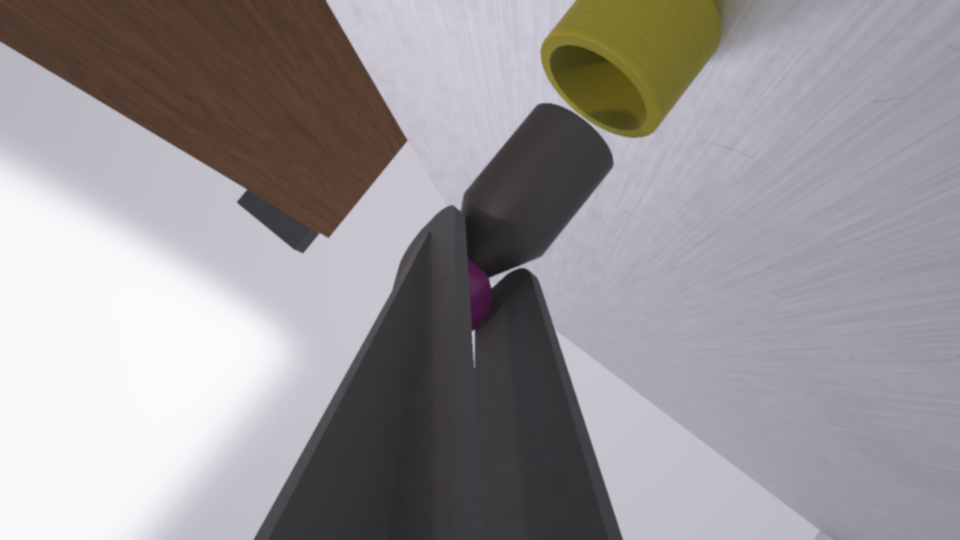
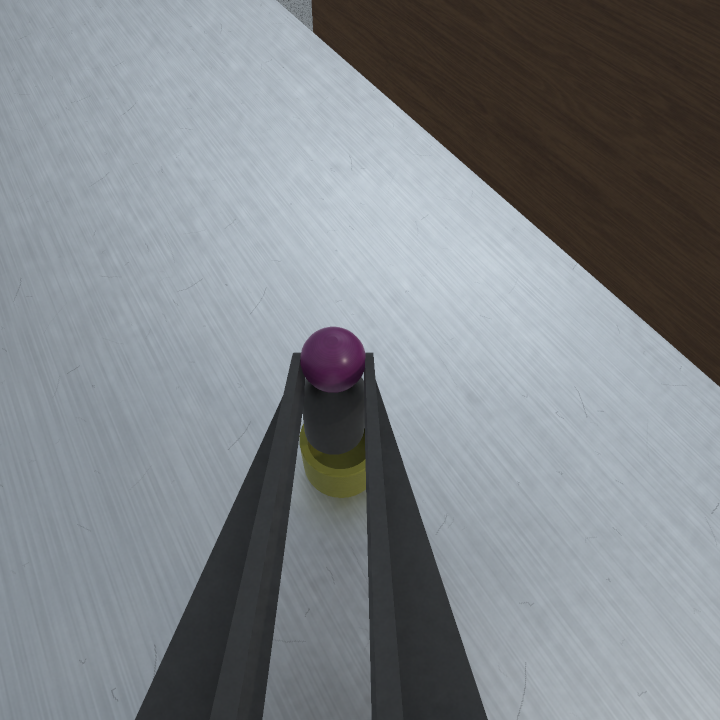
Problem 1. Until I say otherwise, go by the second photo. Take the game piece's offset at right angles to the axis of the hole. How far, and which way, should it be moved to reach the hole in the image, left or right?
2.1 mm right

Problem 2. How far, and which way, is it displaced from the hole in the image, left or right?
2.1 mm left

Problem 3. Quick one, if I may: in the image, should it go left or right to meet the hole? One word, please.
right

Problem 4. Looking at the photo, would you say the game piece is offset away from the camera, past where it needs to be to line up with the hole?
No
